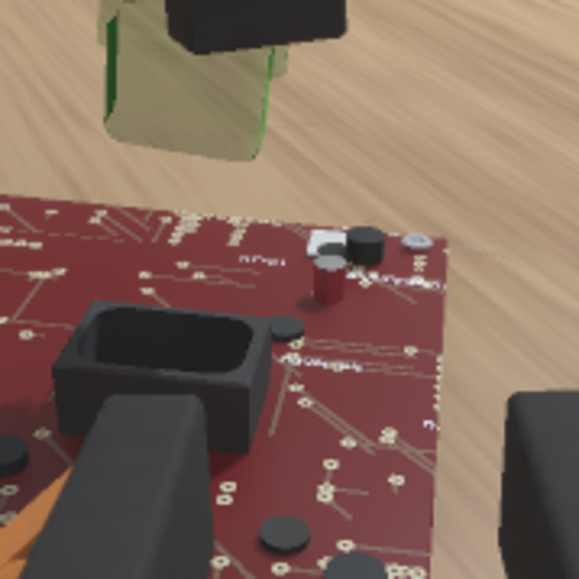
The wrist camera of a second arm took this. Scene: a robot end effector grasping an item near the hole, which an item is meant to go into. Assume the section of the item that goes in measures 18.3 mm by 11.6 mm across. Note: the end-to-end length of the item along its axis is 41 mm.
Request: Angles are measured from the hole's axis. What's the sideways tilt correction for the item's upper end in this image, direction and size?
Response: Left, 5.9°

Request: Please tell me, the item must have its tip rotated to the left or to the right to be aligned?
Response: To the right.

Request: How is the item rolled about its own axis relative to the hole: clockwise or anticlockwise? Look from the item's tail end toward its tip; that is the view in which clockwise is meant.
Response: Anticlockwise

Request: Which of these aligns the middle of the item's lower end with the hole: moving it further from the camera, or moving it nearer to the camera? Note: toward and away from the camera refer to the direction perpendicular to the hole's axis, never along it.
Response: Nearer

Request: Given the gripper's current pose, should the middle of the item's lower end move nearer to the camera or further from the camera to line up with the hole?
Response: Nearer
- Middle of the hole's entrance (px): (166, 339)
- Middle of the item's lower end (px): (185, 136)
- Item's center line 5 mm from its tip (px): (189, 95)
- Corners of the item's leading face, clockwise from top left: (122, 108), (261, 132), (252, 165), (103, 139)
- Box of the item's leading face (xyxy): [103, 108, 261, 165]
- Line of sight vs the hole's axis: 59.9°
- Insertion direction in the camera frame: [-0.07, 0.80, 0.59]
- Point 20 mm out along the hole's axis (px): (159, 187)
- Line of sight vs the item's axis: 68.9°
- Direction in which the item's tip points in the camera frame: [-0.17, 0.79, 0.59]
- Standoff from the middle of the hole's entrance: 22.7 mm
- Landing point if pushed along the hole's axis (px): (190, 303)
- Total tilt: 6.0°
